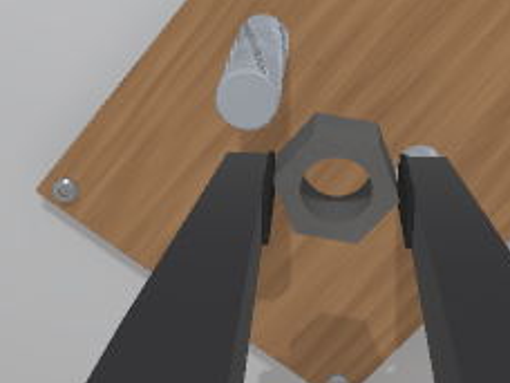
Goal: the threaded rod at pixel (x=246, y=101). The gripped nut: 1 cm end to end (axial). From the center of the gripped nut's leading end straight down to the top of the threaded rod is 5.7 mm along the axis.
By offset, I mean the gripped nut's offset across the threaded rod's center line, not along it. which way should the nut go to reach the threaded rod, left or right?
left
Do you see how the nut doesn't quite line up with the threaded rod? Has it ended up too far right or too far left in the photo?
It's ended up too far right.
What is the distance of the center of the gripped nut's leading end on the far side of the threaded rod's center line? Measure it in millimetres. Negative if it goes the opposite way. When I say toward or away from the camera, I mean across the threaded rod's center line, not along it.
8
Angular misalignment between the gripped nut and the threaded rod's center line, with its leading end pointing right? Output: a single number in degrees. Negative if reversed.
0.9
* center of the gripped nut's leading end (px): (336,165)
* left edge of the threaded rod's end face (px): (215,97)
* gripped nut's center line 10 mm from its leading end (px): (336,190)
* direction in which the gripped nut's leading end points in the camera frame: [0.01, -0.44, 0.90]
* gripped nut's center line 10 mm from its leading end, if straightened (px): (337,187)
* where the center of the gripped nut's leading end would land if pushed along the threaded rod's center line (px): (336,153)
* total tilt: 3.7°
